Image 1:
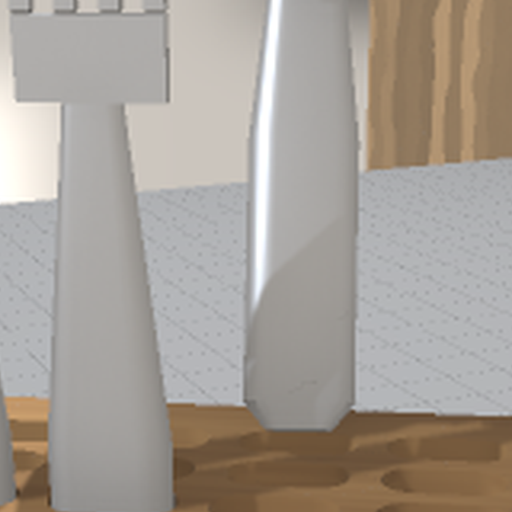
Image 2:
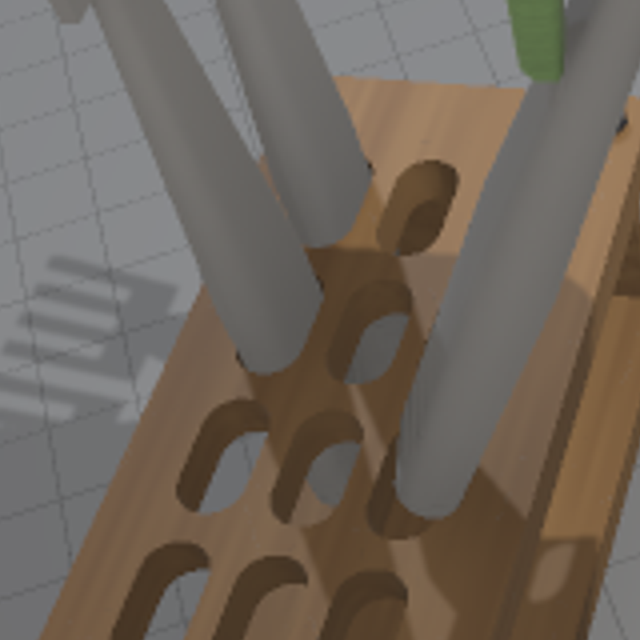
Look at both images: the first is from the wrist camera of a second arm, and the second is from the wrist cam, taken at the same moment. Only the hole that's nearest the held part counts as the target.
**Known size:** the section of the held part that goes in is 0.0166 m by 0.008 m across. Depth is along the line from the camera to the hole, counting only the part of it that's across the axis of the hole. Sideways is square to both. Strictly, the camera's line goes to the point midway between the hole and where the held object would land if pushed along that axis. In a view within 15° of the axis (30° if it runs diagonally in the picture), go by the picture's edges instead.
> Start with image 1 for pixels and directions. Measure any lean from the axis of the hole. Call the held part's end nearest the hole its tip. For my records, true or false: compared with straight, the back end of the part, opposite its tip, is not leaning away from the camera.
False

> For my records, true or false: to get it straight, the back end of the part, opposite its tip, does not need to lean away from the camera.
True

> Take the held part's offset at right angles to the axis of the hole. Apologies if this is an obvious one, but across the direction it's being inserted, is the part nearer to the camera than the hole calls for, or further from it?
further
